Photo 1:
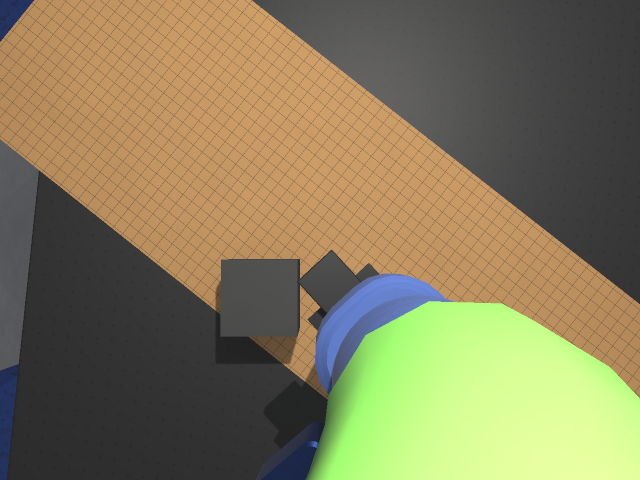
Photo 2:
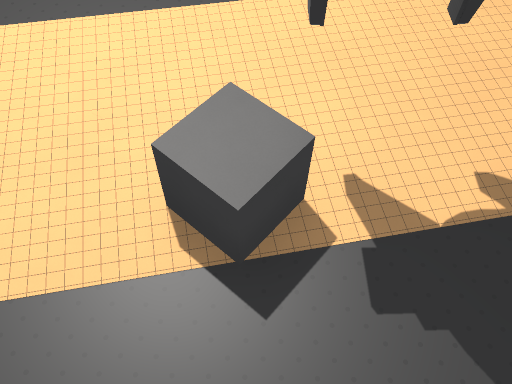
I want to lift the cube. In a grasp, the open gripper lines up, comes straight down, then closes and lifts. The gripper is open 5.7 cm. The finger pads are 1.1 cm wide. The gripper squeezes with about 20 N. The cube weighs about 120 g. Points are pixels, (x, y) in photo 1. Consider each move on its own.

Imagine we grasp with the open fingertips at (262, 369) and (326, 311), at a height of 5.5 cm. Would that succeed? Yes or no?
No

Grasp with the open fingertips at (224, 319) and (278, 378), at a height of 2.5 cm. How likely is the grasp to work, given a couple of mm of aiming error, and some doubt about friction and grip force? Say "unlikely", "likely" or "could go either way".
unlikely
